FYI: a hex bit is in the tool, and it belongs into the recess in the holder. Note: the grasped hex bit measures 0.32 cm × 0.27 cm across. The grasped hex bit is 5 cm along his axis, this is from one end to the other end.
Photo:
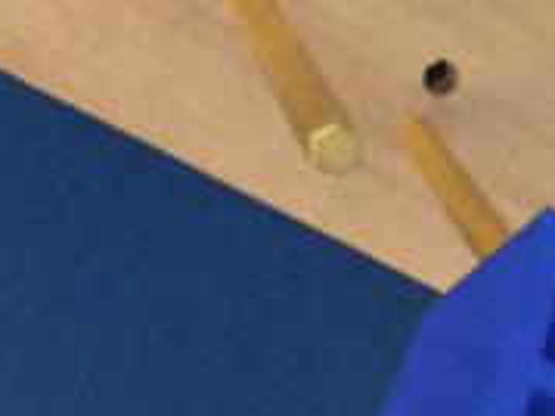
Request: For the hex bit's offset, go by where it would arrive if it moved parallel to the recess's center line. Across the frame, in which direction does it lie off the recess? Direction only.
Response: left
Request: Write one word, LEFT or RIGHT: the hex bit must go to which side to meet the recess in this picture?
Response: RIGHT
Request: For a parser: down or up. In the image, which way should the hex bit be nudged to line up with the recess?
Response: up
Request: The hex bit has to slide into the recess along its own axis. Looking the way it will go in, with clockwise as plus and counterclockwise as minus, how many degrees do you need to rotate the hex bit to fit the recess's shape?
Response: +15°
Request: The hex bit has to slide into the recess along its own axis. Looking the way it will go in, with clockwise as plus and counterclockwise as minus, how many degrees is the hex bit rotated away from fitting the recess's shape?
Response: -15°
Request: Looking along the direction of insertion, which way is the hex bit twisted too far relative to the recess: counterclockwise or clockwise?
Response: counterclockwise
